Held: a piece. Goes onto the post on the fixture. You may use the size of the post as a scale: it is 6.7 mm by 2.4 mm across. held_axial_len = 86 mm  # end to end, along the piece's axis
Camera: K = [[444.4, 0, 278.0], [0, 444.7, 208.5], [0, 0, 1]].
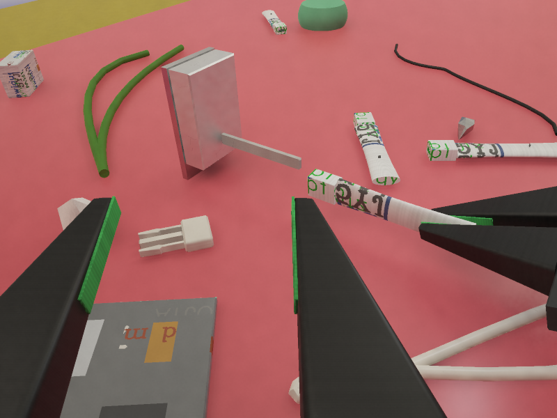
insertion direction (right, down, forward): [-0.82, -0.33, 0.48]
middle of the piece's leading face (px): [311, 181]
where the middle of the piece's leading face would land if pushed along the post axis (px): [296, 176]
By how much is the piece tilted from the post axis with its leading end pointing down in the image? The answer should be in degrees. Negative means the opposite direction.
0
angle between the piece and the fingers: 19°
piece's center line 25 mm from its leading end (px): [352, 196]
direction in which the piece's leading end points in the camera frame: [-0.82, -0.33, 0.48]
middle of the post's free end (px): [300, 164]
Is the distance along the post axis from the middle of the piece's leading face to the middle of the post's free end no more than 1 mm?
no
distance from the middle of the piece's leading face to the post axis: 7.4 mm
